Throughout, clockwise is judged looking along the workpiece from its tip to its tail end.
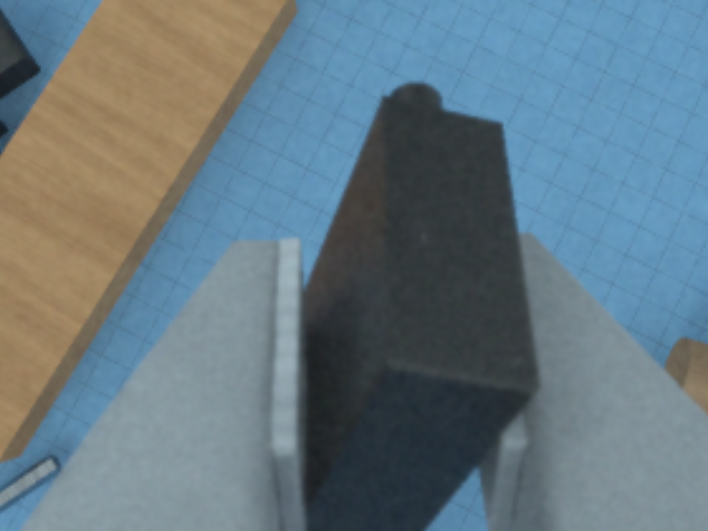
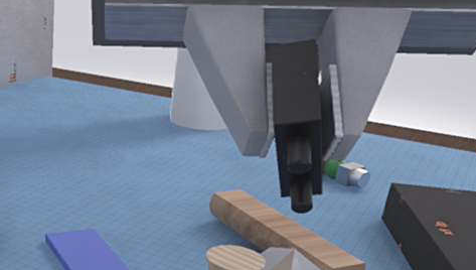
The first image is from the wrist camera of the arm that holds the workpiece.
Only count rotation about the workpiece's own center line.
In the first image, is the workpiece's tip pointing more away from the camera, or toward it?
away
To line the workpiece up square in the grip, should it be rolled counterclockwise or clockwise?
clockwise
